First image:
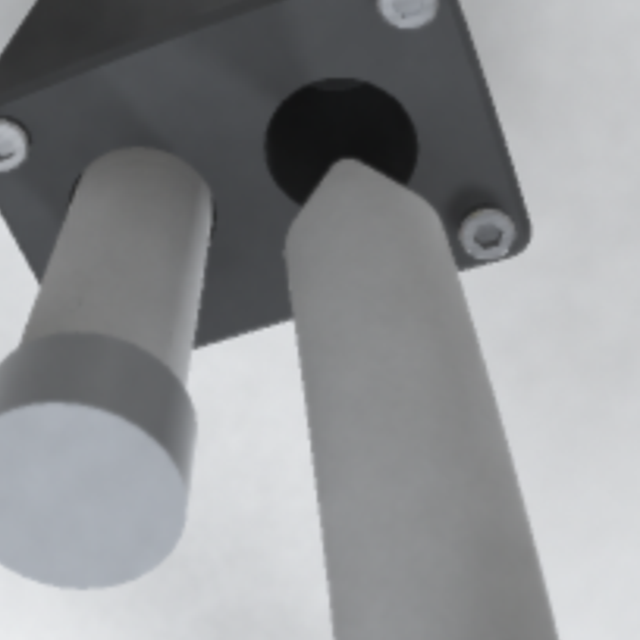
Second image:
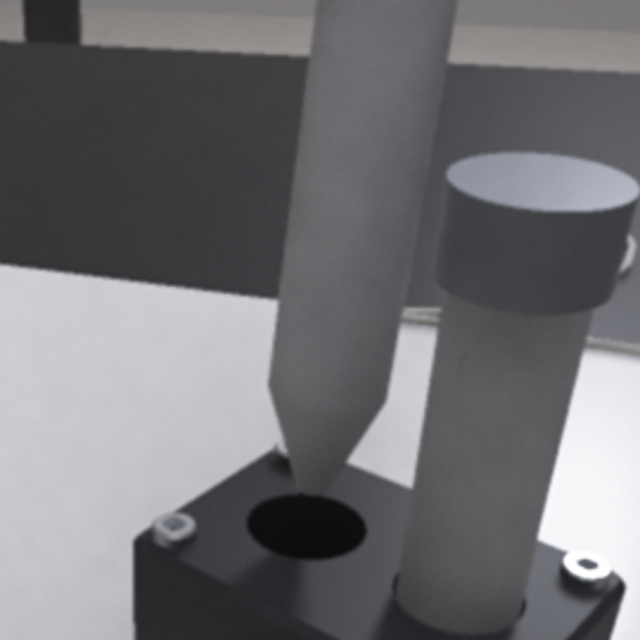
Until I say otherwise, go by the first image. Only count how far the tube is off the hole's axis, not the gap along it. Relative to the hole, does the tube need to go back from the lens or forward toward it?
Forward toward the lens, 0.9 mm.
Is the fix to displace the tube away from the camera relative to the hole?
No
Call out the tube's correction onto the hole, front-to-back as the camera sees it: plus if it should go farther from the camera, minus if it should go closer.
-0.9 mm
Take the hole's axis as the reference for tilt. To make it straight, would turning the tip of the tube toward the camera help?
No
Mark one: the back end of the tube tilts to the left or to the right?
right
